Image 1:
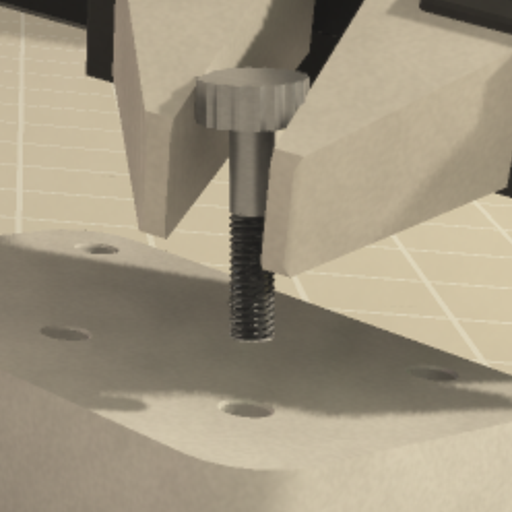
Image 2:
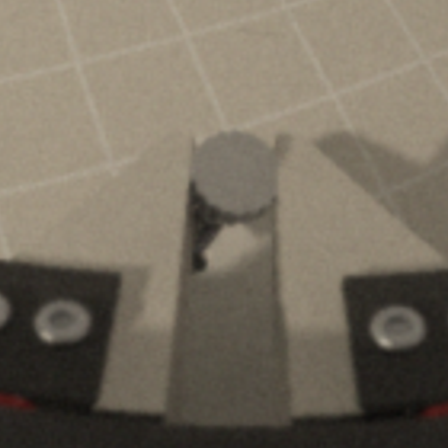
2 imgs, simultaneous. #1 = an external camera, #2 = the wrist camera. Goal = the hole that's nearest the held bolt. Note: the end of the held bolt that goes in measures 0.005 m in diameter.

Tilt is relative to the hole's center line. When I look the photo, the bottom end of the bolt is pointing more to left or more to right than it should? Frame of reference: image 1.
right

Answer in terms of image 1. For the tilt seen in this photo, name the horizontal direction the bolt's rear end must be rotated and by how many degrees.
Right, 6.1°

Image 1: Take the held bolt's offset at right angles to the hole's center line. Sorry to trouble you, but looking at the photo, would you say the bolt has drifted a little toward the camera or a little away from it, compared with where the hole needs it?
toward

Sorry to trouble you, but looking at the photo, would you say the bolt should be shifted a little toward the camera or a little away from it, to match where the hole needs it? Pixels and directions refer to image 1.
away
